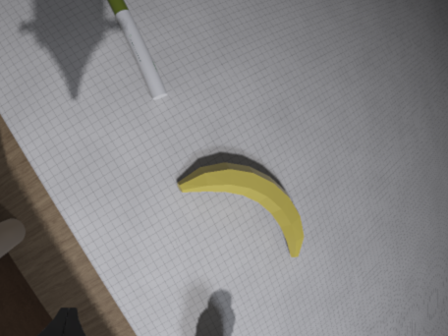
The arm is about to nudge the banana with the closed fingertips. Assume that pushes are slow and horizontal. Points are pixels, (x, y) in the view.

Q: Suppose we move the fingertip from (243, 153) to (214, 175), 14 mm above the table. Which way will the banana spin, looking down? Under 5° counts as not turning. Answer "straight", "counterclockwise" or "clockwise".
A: counterclockwise
